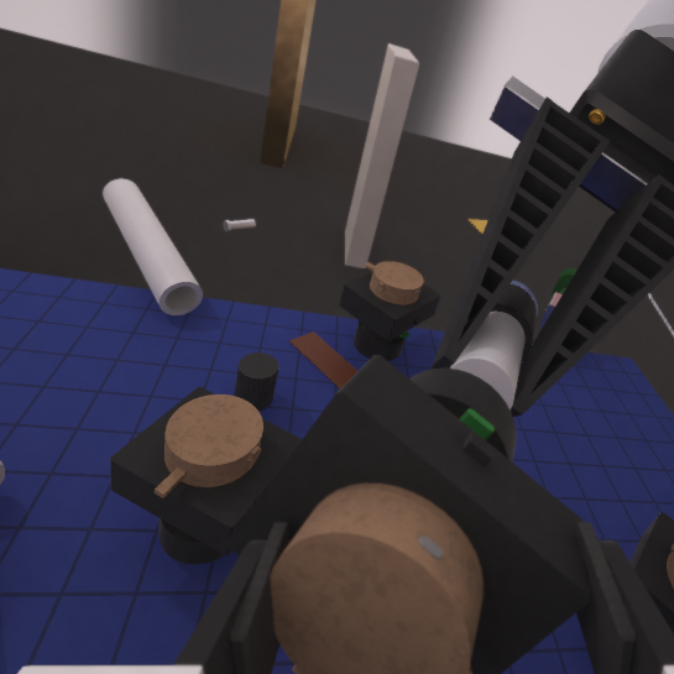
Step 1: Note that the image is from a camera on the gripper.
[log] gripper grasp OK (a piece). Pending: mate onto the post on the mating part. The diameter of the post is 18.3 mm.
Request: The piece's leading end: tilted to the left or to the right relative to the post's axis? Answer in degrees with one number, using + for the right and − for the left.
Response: 1
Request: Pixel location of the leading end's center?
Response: [450, 428]
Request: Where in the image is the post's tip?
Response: [478, 392]
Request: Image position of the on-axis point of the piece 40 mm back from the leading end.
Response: [387, 572]
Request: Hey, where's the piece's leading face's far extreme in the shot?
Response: [431, 480]
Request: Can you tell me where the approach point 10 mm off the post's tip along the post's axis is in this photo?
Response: [471, 411]
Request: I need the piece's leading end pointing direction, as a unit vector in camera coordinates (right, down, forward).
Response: [0.26, -0.21, 0.94]
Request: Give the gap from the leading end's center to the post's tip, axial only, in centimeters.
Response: 1.9 cm
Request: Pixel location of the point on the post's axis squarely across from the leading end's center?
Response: [464, 431]
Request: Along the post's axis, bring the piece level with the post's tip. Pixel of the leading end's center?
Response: [466, 390]
